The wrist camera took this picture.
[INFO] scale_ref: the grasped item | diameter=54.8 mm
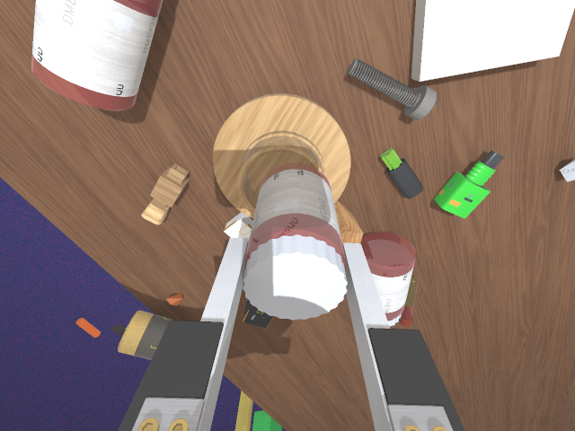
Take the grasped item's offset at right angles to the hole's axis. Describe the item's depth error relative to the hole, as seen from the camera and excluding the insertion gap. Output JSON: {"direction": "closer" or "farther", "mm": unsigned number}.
{"direction": "farther", "mm": 2}
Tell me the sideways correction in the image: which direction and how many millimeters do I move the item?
Left, 11 mm
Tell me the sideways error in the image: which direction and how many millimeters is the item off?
Right, 11 mm
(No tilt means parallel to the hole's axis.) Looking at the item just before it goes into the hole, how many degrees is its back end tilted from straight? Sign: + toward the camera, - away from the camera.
-3°
